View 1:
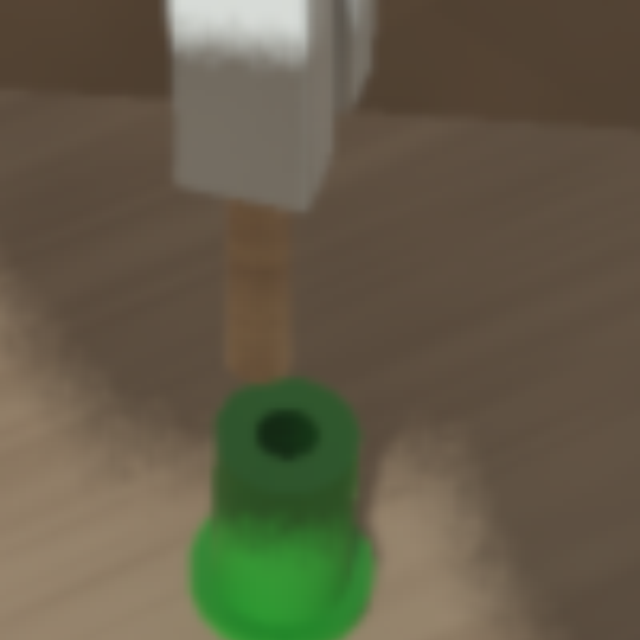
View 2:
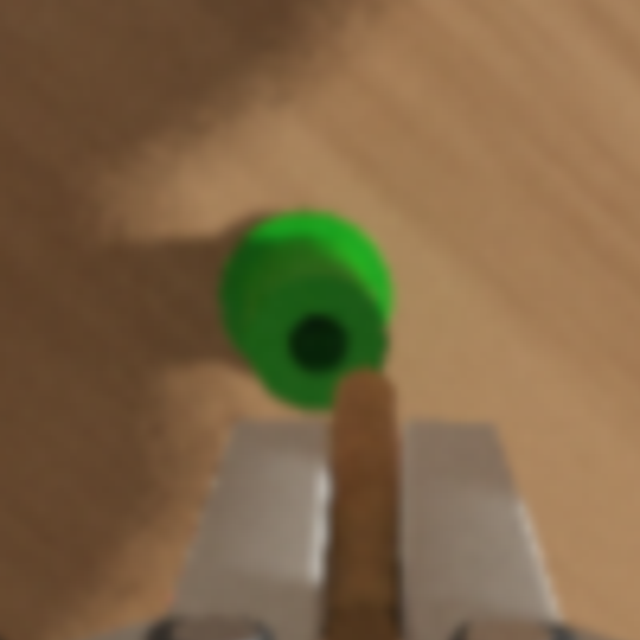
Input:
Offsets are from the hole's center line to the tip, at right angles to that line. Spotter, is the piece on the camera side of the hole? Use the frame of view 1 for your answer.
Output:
Yes
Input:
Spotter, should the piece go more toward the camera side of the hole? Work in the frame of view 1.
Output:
No
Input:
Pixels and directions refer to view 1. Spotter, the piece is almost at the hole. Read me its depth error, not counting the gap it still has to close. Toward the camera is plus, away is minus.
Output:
+2.6 mm
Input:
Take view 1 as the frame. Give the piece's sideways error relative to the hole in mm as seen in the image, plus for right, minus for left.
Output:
-2.5 mm
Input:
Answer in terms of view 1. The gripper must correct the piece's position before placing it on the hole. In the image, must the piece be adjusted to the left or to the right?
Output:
To the right
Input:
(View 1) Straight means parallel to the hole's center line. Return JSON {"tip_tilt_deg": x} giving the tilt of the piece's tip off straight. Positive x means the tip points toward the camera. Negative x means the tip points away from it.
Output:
{"tip_tilt_deg": 5}
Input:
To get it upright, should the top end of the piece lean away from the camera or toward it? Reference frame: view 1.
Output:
toward
